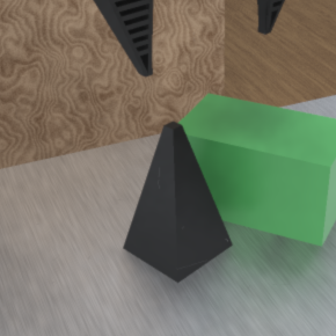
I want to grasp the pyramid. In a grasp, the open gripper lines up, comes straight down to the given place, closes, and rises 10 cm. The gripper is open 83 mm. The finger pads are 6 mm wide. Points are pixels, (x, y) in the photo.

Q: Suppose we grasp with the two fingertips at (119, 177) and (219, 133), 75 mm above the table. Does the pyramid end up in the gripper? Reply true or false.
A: true
